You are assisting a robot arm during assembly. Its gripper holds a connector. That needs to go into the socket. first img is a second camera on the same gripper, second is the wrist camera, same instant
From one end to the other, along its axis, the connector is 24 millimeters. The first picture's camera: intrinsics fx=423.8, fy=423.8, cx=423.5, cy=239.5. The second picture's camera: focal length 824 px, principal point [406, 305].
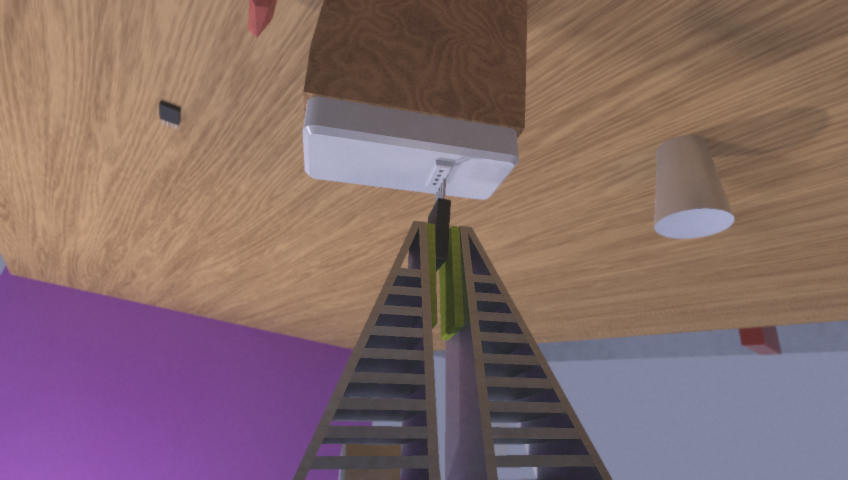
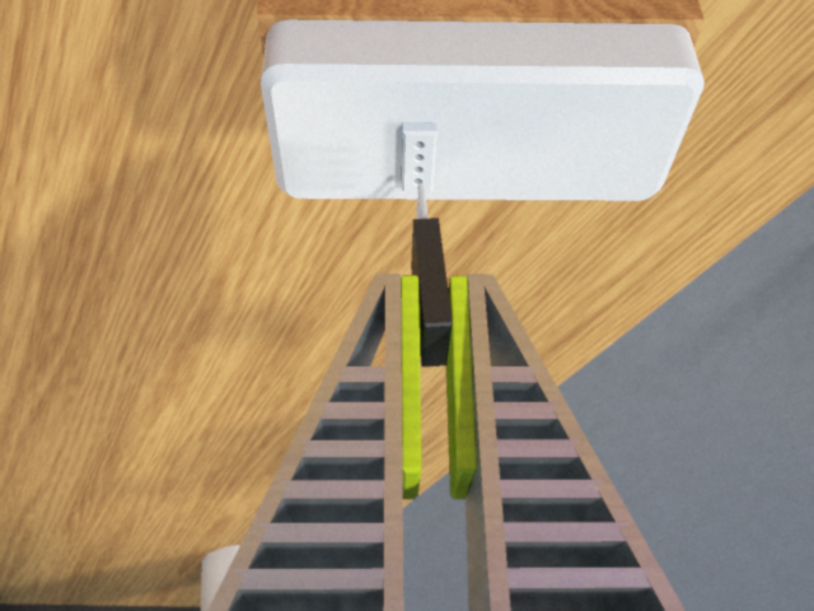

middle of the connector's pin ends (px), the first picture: [440, 186]
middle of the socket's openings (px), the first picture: [438, 177]
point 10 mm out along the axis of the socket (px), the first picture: [438, 208]
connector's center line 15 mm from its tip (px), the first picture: [437, 234]
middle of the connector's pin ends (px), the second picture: [419, 203]
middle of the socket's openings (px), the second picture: [418, 164]
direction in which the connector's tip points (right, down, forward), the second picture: [-0.08, -0.84, 0.54]
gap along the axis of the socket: 4.6 mm
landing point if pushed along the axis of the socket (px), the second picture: [419, 180]
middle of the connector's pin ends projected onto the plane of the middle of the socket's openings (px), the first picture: [440, 172]
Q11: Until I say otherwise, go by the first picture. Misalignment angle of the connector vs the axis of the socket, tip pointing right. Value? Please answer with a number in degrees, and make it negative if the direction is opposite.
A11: 3.7
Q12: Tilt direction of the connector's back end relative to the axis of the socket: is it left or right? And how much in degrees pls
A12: 3.7° left
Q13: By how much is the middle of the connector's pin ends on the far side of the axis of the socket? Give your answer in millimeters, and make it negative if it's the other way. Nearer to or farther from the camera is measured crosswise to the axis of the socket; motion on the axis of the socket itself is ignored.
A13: -3.3
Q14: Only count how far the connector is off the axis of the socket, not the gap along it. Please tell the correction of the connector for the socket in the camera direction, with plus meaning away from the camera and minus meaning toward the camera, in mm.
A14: +3.3 mm
